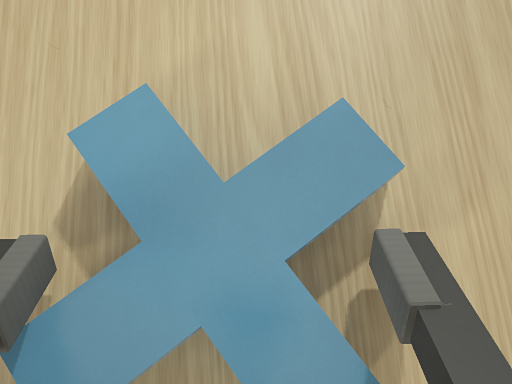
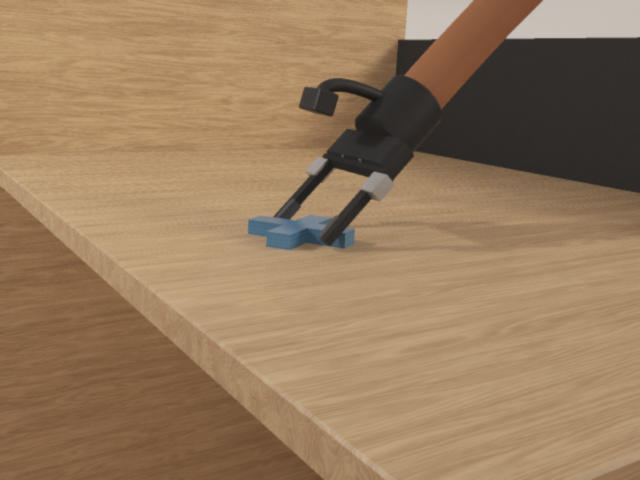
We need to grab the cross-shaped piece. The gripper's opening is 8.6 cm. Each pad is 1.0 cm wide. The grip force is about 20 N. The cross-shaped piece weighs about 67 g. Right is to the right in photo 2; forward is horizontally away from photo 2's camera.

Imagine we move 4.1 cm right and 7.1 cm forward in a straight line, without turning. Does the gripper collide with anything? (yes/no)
yes
